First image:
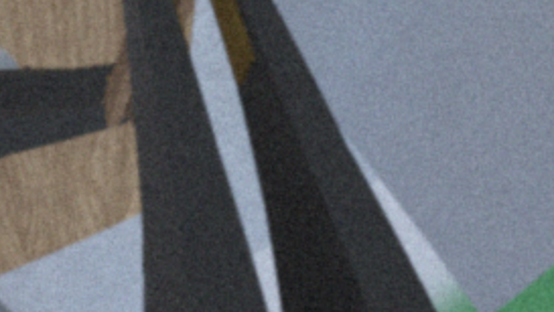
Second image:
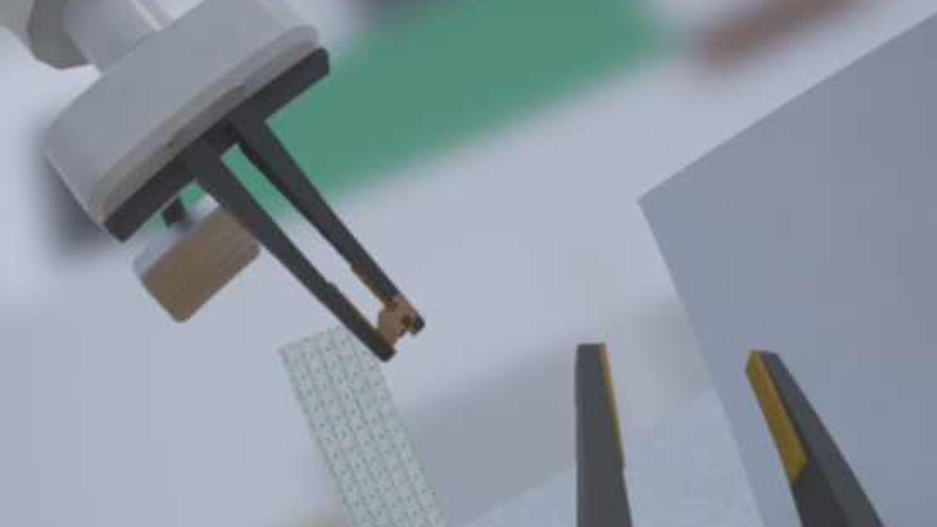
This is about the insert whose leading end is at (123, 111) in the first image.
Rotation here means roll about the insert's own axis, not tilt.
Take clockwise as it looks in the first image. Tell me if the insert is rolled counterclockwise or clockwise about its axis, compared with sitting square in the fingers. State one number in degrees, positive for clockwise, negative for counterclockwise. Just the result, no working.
+2
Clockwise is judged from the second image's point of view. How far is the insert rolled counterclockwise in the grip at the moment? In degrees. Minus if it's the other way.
+2
